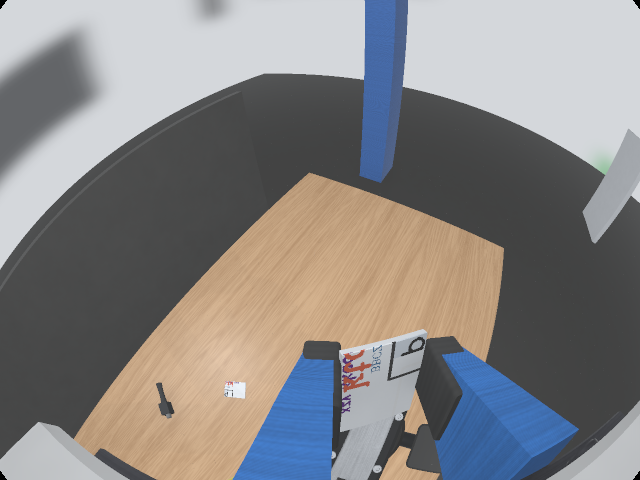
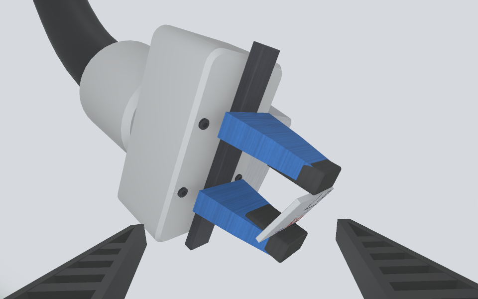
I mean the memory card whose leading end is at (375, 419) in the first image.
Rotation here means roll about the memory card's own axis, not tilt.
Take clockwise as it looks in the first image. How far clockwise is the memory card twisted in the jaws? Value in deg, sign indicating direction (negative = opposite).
-18

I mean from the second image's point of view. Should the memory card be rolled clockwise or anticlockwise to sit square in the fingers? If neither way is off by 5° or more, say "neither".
anticlockwise

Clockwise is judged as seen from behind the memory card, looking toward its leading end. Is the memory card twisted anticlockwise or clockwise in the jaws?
anticlockwise

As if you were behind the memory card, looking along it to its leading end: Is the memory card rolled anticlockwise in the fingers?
yes
